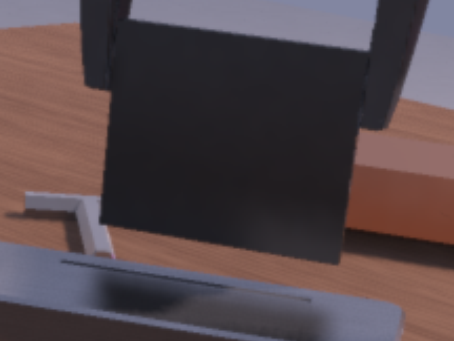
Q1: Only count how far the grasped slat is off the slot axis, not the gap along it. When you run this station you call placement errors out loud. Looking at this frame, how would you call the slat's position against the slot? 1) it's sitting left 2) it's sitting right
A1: 2
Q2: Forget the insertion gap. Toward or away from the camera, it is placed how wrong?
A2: Too far away from the camera
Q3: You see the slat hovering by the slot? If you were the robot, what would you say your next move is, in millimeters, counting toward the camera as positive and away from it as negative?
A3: +13.1 mm
